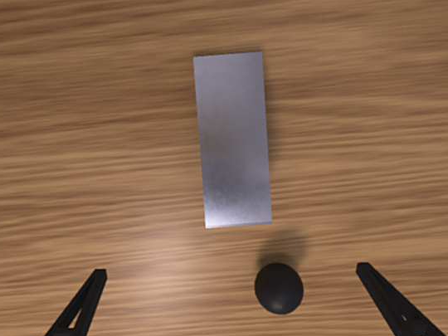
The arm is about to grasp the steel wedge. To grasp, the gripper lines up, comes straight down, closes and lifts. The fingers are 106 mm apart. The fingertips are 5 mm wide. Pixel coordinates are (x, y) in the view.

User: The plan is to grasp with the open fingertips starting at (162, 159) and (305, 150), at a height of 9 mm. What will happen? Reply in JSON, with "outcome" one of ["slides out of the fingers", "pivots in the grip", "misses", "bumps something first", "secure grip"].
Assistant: {"outcome": "secure grip"}
